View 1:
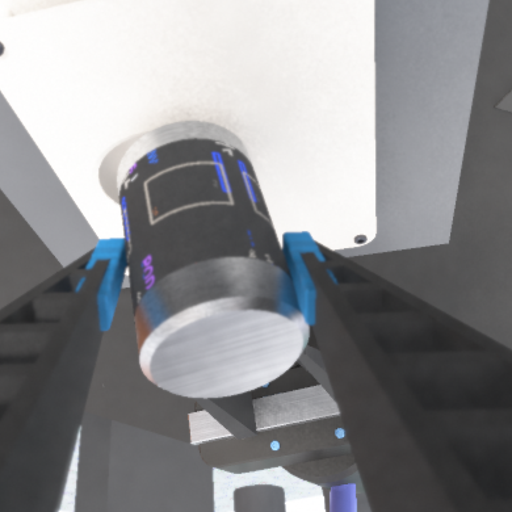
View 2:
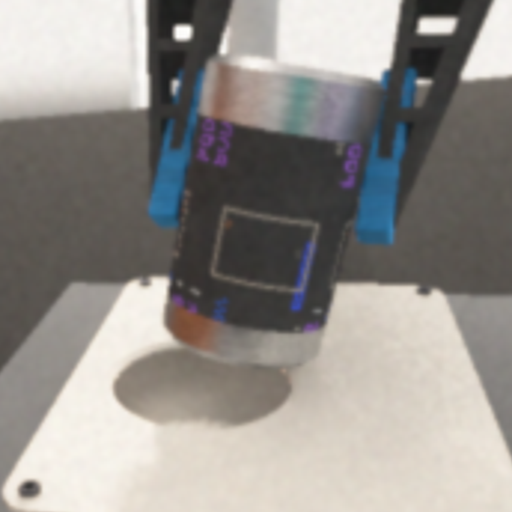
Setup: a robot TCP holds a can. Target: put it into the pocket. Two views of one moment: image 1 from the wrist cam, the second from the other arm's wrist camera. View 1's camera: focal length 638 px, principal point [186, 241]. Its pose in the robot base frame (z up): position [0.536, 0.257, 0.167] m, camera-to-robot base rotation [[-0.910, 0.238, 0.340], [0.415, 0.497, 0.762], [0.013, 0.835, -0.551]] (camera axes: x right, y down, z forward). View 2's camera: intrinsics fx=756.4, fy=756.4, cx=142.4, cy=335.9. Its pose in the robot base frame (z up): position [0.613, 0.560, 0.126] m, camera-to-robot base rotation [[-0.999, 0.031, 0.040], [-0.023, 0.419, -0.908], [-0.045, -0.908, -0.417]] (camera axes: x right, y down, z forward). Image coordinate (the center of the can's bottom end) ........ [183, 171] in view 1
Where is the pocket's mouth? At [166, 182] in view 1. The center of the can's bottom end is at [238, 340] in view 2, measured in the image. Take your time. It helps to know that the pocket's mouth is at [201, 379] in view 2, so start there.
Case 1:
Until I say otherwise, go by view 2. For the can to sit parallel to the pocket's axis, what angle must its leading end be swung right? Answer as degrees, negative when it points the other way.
11.0

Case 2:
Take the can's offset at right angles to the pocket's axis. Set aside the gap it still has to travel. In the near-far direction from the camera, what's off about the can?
It's too far from the camera.

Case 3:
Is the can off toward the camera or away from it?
away

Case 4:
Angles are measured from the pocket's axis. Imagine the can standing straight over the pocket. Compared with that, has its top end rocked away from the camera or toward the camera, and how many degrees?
Away from the camera, 5.8 degrees.

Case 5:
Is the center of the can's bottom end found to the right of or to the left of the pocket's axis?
right
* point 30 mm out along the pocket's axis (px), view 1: [166, 263]
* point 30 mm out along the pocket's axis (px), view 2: [199, 261]
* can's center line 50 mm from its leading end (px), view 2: [282, 135]
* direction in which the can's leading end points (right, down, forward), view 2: [-0.16, 0.93, 0.34]
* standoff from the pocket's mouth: 5.8 mm
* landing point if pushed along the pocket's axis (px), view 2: [238, 361]
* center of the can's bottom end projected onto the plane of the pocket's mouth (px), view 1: [183, 156]
